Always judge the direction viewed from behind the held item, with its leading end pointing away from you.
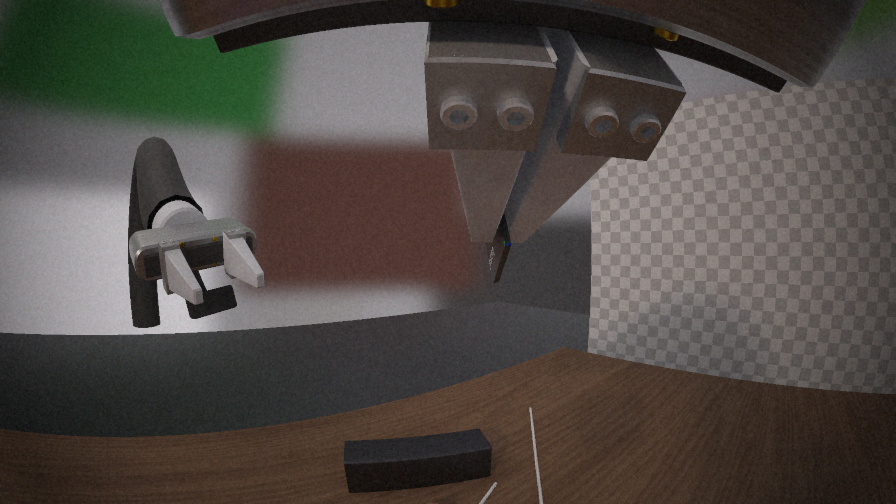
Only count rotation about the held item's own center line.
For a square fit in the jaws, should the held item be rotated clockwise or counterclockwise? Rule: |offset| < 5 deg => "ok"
Clockwise
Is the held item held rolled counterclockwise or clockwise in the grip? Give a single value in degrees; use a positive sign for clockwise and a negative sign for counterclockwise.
-7
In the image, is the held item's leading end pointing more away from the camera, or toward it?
Away
